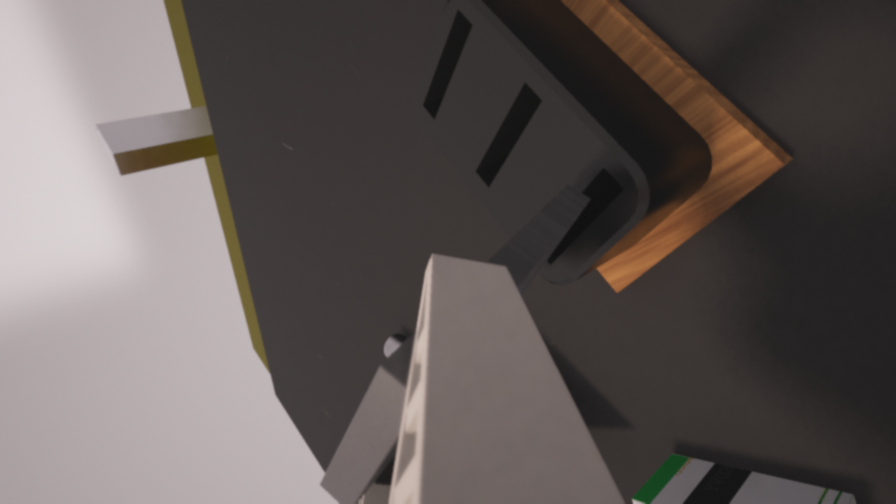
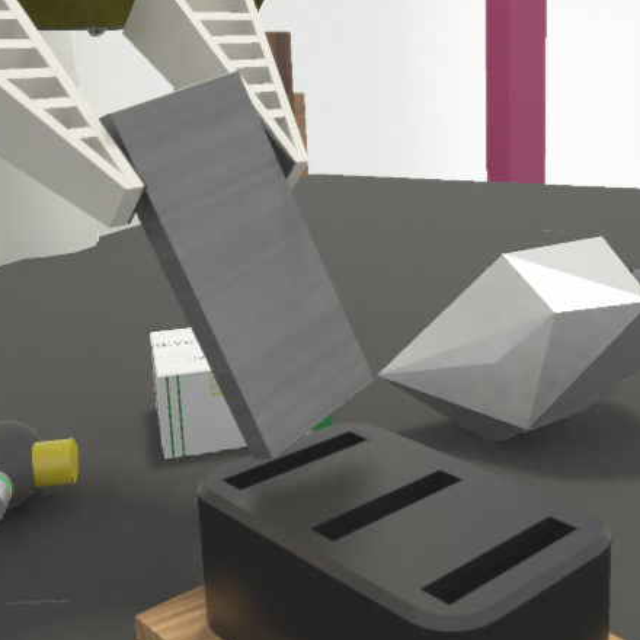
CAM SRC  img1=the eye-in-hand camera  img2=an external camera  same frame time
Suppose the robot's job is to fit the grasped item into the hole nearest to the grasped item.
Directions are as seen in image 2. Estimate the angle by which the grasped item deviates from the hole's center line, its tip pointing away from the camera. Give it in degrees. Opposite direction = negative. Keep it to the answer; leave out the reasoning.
-5
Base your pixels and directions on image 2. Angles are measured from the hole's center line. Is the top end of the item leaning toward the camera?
No
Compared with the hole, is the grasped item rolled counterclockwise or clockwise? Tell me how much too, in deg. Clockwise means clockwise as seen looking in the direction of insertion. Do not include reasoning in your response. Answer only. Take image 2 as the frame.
8 degrees counterclockwise
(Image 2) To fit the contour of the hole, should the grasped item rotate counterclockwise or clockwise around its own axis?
clockwise
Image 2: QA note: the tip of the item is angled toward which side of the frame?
Right
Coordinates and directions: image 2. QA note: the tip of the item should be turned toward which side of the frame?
Left
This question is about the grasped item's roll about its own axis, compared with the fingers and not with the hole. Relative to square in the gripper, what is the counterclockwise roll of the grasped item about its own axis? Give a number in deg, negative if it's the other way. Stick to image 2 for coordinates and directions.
-2
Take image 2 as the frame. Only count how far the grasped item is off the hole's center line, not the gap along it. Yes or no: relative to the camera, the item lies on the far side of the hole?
Yes
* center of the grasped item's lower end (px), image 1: [544, 241]
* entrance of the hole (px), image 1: [574, 221]
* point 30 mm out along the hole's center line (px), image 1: [495, 259]
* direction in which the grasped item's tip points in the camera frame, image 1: [0.50, -0.39, 0.77]
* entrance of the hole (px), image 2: [298, 458]
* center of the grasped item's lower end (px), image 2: [317, 418]
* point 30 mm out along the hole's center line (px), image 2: [291, 331]
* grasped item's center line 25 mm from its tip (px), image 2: [272, 320]
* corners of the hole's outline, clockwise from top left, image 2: [221, 480], [349, 431], [368, 439], [240, 490]
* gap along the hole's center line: 0.0080 m
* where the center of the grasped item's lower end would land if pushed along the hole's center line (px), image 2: [318, 451]
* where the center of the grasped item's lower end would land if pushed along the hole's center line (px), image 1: [563, 232]
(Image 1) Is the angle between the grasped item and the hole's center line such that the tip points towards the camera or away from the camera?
away
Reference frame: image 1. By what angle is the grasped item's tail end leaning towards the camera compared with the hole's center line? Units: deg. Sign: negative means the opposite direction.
+18
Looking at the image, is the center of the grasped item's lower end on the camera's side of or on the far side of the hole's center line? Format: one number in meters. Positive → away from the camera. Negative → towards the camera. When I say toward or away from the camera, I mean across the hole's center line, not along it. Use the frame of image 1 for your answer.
+0.0054
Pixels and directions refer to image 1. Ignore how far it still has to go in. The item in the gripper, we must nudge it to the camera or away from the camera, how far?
To the camera, 5.4 mm.
